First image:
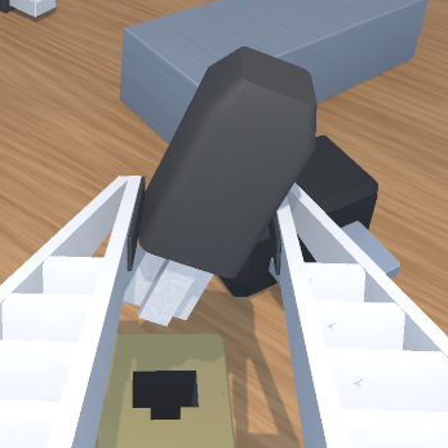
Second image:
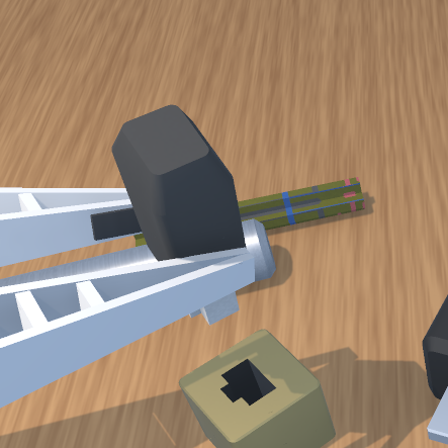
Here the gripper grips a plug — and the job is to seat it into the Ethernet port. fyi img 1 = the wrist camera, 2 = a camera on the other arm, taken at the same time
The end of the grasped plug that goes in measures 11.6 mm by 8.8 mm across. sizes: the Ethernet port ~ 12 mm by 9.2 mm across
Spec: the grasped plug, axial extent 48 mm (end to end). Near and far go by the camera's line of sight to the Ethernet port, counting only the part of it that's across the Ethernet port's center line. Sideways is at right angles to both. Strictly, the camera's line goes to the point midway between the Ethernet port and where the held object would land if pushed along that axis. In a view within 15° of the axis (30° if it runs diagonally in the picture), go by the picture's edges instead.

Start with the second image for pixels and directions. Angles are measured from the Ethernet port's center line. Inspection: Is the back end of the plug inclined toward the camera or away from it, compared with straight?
The back end is inclined 17° toward the camera.
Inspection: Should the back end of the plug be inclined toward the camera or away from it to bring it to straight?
The back end should be inclined 17° away from the camera.
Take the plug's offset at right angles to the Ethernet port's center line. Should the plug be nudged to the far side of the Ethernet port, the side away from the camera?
No
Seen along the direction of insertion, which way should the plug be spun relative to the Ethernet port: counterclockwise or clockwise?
It should be spun counterclockwise.
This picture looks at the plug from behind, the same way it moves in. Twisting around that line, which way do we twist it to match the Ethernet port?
Counterclockwise.
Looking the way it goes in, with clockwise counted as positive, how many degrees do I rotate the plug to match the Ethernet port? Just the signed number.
-5
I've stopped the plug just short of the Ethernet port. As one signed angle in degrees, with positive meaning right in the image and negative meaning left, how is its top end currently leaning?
4°
